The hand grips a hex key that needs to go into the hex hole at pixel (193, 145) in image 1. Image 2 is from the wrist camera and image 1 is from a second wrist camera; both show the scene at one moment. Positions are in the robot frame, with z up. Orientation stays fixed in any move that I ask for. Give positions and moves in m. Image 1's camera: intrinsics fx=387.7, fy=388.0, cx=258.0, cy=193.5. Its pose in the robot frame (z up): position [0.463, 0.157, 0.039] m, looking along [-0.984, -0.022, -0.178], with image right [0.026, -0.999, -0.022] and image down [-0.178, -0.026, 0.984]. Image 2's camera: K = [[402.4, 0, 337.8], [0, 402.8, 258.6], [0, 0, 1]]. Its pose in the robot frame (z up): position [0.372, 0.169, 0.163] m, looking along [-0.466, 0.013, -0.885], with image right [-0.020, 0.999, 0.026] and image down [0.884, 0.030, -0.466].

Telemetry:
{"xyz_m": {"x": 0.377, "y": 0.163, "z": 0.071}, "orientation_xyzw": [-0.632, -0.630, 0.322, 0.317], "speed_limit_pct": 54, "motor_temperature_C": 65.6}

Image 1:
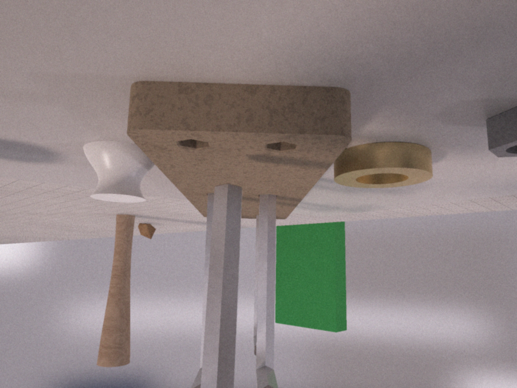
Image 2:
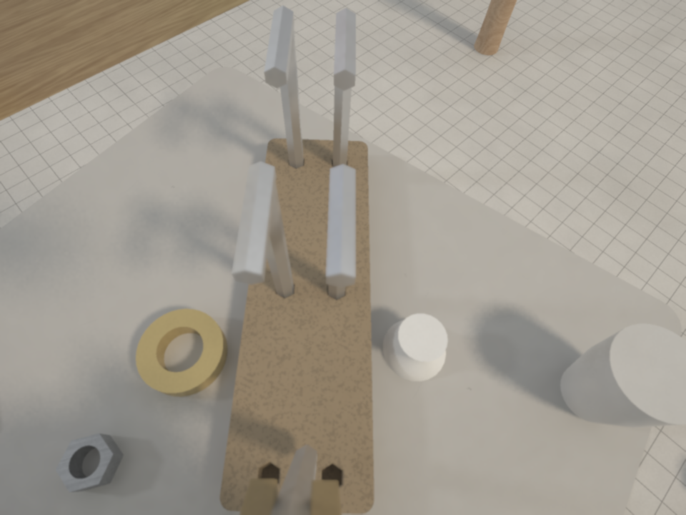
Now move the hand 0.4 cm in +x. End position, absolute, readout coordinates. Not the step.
{"x": 0.381, "y": 0.163, "z": 0.071}
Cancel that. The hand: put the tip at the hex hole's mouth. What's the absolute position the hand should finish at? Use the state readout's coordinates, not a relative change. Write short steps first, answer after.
Now at {"x": 0.377, "y": 0.163, "z": 0.071}
Move by {"x": 0.006, "y": 0.008, "z": -0.009}
x: 0.377 + 0.006 = 0.383
y: 0.163 + 0.008 = 0.171
z: 0.071 - 0.009 = 0.062
Final answer: {"x": 0.383, "y": 0.171, "z": 0.062}
